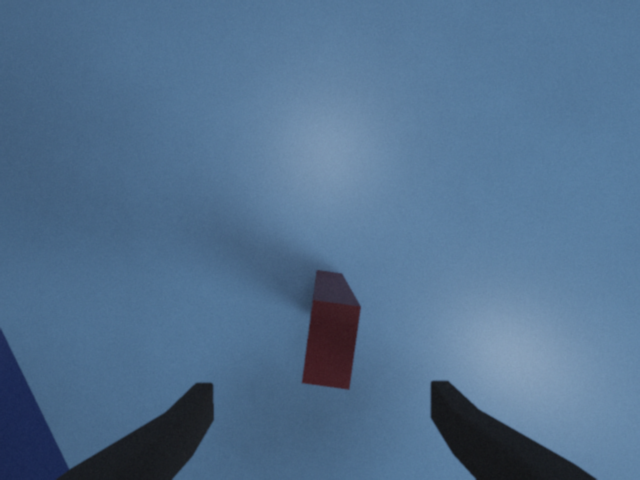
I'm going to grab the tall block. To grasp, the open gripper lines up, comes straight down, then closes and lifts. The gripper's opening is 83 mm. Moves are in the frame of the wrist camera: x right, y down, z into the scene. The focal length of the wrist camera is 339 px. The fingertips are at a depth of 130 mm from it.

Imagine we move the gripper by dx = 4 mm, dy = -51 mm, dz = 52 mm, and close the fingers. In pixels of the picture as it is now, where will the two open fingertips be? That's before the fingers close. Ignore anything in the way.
[250, 261] and [405, 259]

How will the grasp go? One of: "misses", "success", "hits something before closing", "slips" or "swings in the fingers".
misses

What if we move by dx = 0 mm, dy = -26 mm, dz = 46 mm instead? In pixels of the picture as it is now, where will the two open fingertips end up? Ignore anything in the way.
[241, 310] and [401, 308]
